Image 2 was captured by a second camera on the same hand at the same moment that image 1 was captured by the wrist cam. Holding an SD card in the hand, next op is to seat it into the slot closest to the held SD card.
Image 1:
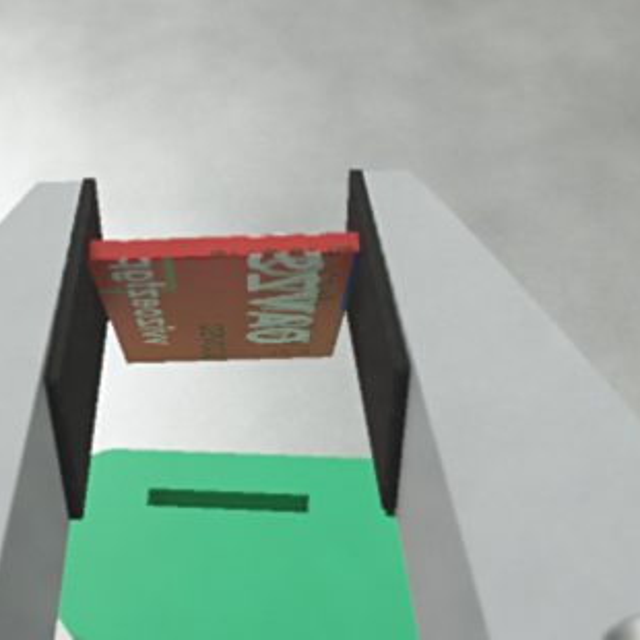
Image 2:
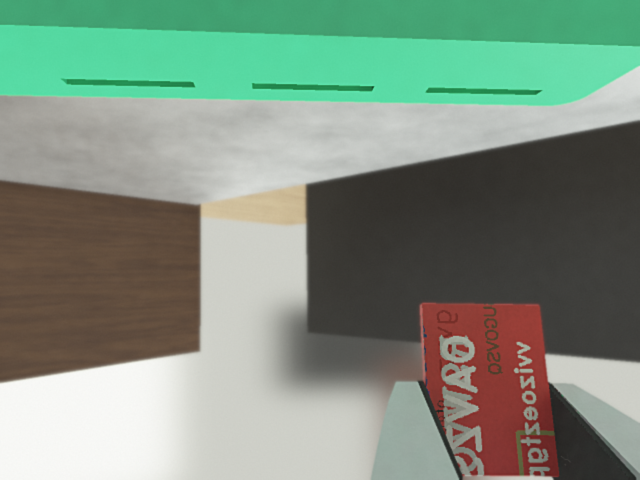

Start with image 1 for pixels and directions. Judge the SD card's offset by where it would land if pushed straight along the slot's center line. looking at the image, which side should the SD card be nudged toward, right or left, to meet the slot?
left
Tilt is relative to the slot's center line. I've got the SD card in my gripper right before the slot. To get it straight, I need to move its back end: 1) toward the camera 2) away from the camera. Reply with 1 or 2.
2
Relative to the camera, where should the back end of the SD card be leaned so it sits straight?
Away from the camera
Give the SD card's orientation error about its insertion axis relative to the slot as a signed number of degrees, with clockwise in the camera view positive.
-5°
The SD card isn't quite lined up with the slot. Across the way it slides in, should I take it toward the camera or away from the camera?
toward
